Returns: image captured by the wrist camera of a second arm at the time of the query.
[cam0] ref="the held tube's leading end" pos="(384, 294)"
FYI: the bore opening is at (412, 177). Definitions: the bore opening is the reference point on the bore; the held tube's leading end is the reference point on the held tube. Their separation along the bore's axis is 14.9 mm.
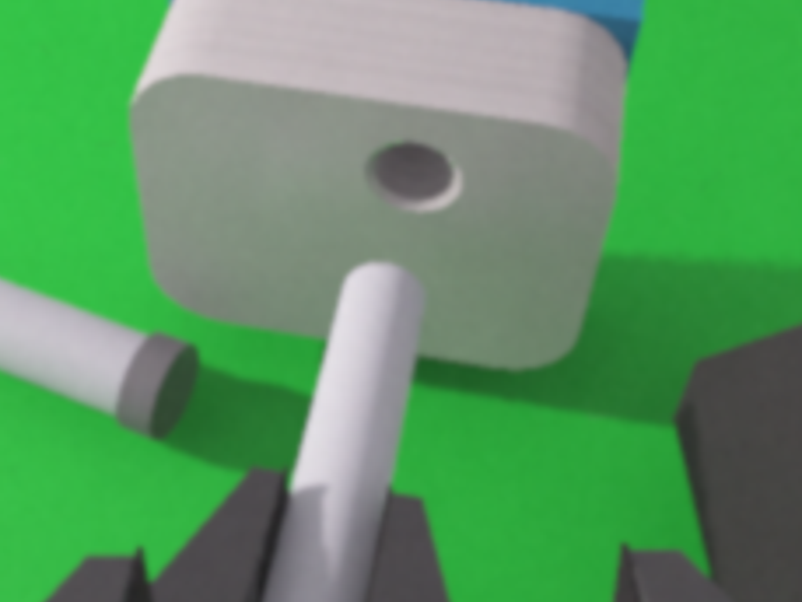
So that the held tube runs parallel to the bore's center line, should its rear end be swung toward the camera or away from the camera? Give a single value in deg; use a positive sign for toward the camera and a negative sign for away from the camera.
-8.4
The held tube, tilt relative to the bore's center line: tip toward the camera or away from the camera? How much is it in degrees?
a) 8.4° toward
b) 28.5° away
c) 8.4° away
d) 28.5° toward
c
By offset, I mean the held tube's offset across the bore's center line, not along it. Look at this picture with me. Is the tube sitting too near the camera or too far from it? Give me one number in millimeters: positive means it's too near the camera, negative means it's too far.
-9.6 mm
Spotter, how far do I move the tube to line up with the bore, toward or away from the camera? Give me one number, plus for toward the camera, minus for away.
+9.6 mm
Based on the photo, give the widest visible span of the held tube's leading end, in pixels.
82 px
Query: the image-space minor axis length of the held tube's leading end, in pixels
59 px
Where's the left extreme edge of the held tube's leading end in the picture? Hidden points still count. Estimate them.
(345, 285)
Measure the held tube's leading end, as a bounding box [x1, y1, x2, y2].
[344, 263, 425, 324]
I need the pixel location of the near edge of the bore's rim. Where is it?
(418, 148)
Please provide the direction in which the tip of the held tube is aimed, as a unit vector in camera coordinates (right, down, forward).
[0.19, -0.66, 0.72]
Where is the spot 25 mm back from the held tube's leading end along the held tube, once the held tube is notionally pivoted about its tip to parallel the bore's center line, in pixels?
(353, 437)
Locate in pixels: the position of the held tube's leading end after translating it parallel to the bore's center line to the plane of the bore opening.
(401, 219)
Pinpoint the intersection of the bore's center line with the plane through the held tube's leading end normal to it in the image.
(396, 253)
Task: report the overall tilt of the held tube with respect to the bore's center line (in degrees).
8.4°
